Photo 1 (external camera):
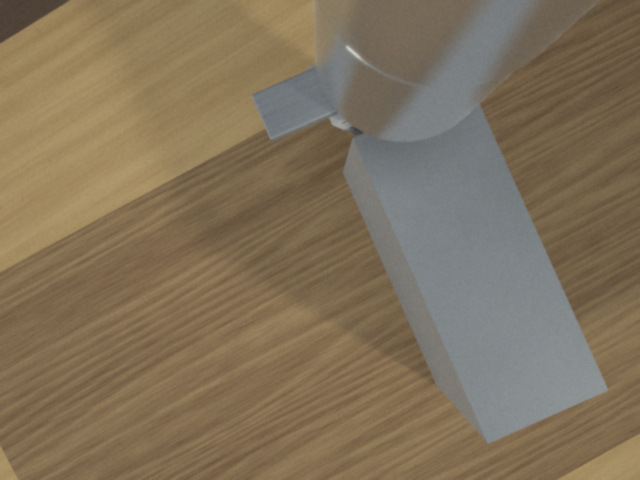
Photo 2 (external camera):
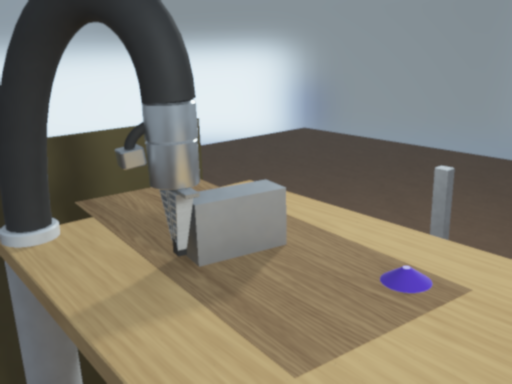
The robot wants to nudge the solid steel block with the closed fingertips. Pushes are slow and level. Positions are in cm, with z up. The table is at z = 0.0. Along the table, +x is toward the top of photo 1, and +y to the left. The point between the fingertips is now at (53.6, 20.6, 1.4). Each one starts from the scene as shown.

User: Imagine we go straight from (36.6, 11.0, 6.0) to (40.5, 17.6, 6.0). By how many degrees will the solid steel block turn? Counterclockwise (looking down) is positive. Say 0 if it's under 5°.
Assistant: -14

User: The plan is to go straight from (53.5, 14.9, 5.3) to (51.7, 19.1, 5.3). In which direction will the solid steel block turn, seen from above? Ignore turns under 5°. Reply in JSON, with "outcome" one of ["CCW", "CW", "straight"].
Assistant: {"outcome": "CCW"}

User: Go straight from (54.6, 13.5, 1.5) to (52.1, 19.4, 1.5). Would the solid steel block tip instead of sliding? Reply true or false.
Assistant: false

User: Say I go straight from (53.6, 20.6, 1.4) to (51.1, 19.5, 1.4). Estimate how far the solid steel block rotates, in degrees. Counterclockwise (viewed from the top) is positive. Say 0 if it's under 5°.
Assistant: 0

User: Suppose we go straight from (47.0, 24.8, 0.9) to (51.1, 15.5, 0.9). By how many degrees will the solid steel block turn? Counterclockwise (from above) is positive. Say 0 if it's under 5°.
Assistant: -53

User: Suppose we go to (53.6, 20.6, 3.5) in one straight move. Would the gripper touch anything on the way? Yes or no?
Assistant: No
